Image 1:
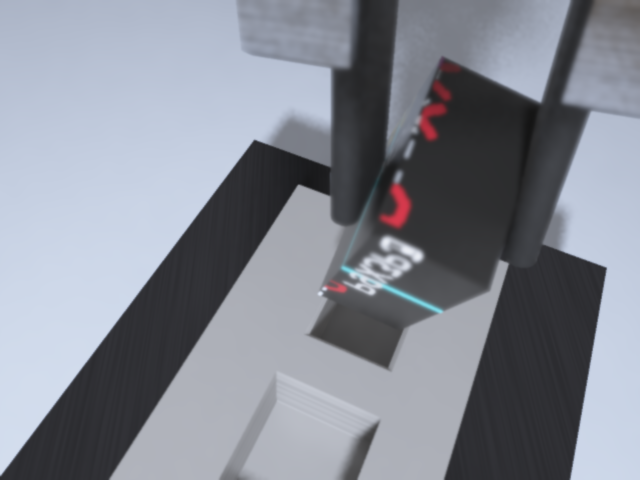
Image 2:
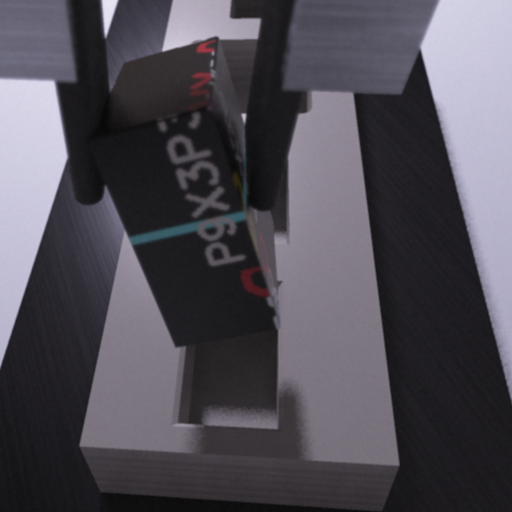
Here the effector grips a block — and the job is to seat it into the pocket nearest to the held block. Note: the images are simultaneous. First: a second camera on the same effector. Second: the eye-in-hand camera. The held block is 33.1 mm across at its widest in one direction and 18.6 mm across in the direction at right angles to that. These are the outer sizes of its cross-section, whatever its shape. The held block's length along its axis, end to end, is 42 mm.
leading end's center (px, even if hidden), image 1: (384, 243)
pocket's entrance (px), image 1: (374, 291)
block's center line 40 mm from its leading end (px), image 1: (460, 170)
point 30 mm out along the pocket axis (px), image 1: (393, 216)
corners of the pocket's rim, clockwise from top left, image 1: (362, 228), (433, 255), (388, 366), (309, 332)
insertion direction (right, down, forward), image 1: [-0.05, 0.59, 0.80]
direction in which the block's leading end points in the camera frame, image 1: [-0.18, 0.28, 0.94]
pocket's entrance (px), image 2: (231, 347)
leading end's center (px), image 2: (229, 280)
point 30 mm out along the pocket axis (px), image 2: (226, 260)
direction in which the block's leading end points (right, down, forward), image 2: [0.30, 0.82, 0.48]
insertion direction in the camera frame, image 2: [0.08, 0.68, 0.73]
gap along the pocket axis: 22 mm
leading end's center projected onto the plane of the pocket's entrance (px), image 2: (232, 342)
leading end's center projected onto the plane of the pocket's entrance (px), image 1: (372, 295)
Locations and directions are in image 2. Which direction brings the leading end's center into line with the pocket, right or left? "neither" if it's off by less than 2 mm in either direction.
neither
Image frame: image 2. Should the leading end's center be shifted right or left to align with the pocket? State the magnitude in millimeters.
0 mm
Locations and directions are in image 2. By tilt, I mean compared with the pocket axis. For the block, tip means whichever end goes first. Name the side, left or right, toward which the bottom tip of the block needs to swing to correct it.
left
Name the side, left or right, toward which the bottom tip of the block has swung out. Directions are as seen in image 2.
right
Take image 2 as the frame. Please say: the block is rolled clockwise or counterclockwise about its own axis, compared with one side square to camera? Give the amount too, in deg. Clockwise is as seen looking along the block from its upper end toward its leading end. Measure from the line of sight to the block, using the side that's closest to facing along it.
clockwise, 13°
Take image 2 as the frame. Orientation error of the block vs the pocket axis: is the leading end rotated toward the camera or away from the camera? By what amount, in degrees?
toward, 16°
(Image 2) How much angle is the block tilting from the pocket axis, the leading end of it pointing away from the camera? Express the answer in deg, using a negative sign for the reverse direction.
-16
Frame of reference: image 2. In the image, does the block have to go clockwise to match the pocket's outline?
Yes.
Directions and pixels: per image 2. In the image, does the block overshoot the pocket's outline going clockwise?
No.
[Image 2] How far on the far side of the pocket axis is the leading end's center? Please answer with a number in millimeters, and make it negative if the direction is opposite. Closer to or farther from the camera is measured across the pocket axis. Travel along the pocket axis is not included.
1
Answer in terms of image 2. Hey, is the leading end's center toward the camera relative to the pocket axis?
no
